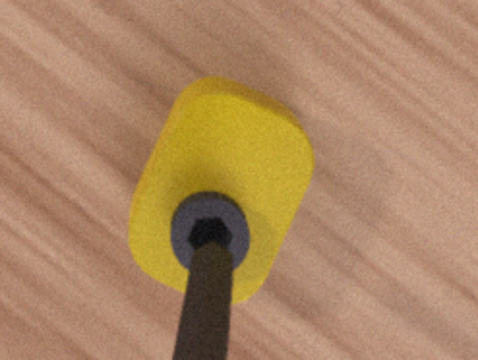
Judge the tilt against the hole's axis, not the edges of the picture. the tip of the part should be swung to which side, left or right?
left
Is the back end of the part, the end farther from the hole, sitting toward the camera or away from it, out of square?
Toward the camera
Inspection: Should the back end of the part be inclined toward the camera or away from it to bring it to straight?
The back end should be inclined 1.6° away from the camera.
